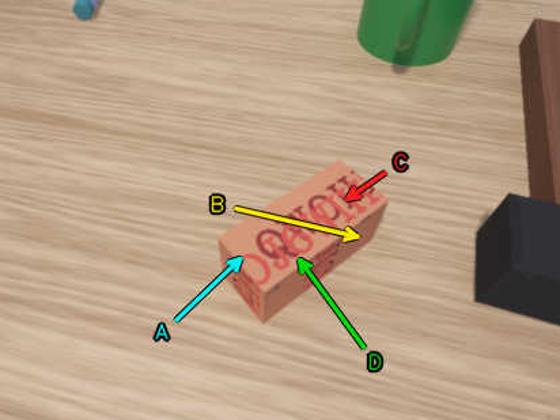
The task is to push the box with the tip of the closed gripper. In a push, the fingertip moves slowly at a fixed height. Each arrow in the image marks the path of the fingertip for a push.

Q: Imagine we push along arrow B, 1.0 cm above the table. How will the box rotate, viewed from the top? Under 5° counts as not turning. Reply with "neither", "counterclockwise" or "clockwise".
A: clockwise
